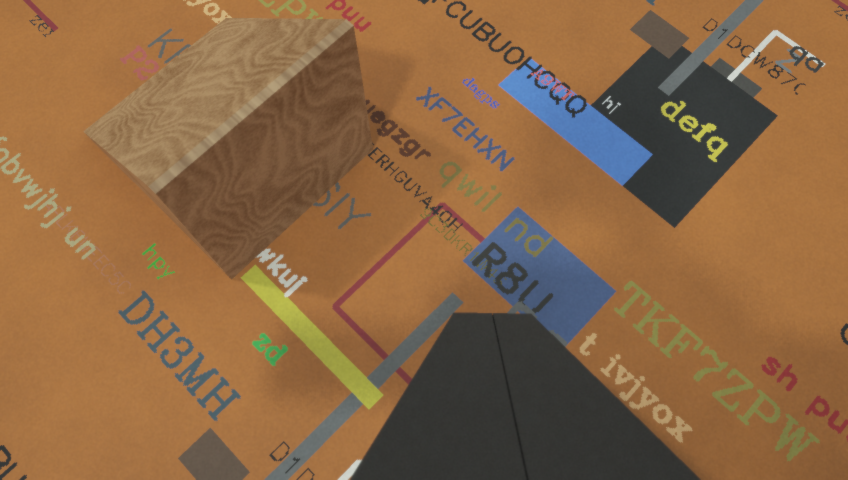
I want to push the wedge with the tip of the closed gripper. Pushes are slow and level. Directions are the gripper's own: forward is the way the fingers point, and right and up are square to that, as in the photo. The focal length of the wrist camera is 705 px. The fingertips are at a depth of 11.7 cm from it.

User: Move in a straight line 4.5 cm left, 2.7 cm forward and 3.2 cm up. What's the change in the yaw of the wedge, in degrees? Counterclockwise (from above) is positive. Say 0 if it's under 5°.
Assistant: 0

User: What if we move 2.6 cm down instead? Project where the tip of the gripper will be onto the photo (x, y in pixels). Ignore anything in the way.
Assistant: [485, 455]

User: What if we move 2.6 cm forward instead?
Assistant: [481, 266]

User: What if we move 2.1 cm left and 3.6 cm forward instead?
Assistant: [379, 248]

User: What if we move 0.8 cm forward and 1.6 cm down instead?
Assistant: [484, 383]
